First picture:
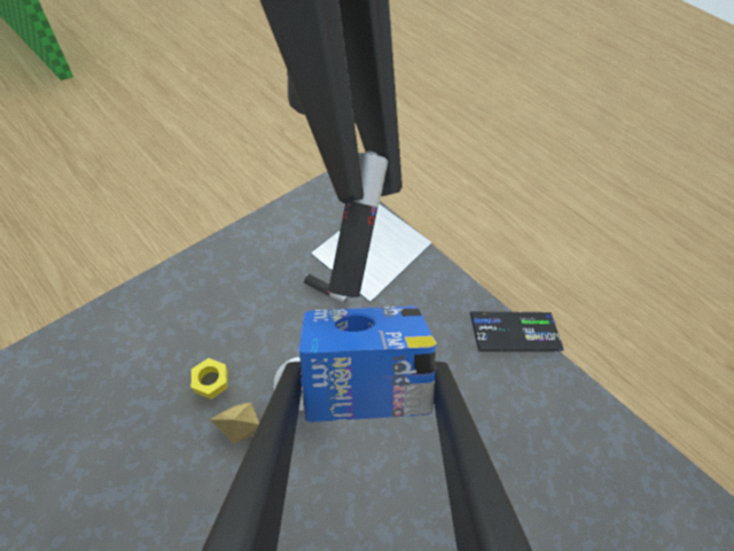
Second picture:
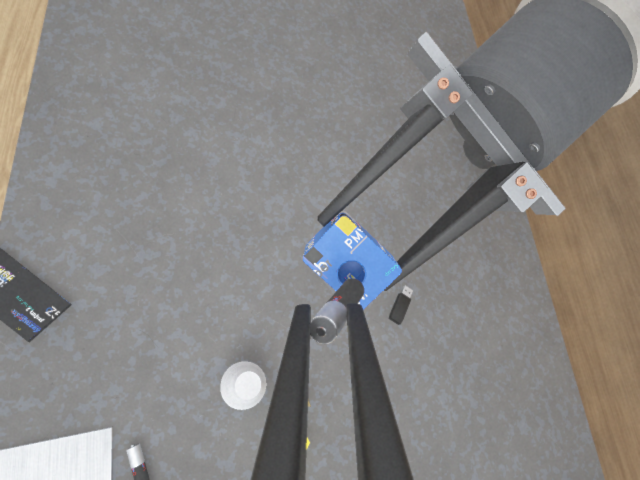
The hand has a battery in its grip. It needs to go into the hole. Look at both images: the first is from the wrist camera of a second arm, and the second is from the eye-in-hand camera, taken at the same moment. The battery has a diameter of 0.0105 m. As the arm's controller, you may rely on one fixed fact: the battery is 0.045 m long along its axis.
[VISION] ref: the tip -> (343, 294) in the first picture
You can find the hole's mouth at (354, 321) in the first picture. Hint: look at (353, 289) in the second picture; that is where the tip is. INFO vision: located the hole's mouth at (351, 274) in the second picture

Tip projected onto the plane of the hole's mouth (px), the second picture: (352, 283)
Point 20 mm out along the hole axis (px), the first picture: (353, 262)
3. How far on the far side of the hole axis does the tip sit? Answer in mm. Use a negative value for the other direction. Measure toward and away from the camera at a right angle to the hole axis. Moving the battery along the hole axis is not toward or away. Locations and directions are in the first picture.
2.8
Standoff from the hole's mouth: 8.5 mm
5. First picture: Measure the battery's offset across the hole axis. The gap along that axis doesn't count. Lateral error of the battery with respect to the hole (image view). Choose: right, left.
Left
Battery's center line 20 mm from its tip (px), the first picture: (356, 232)
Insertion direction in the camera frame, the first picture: [0.01, 0.95, 0.32]
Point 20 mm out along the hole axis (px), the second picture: (354, 289)
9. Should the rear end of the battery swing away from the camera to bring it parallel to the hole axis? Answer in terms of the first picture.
No
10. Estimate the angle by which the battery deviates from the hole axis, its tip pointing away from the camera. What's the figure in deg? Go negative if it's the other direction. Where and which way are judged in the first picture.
-13
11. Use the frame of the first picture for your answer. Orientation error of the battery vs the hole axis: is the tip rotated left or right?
Left
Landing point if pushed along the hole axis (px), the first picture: (344, 318)
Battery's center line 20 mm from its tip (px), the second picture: (341, 305)
